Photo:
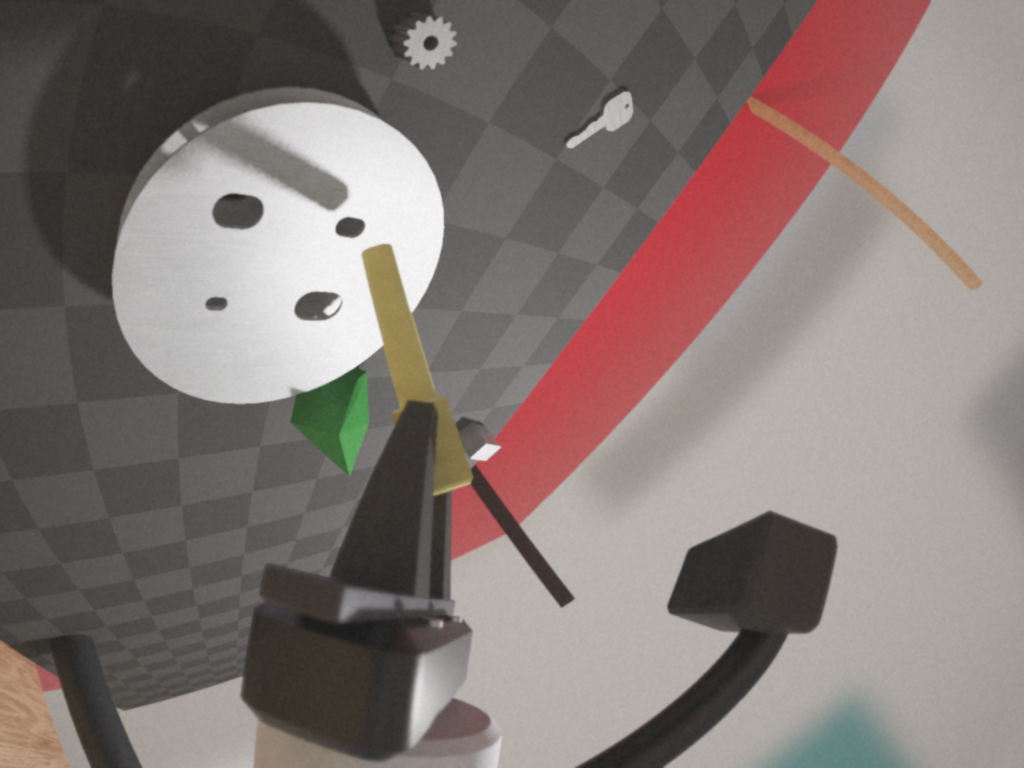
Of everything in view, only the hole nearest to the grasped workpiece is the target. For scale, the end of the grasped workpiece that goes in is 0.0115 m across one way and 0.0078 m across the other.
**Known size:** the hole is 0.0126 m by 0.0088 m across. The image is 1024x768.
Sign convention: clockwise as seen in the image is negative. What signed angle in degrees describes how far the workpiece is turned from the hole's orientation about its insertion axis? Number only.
41
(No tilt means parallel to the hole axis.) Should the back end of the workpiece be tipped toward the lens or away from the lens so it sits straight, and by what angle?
Toward the lens, 13°
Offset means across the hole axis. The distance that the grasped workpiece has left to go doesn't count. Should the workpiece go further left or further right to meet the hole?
left
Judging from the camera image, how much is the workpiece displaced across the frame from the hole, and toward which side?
3 mm toward the right
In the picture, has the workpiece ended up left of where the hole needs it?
No
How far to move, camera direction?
4 mm toward the camera.
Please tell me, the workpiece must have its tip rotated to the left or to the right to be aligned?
To the left.
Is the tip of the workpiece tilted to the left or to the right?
The tip is tilted to the right.
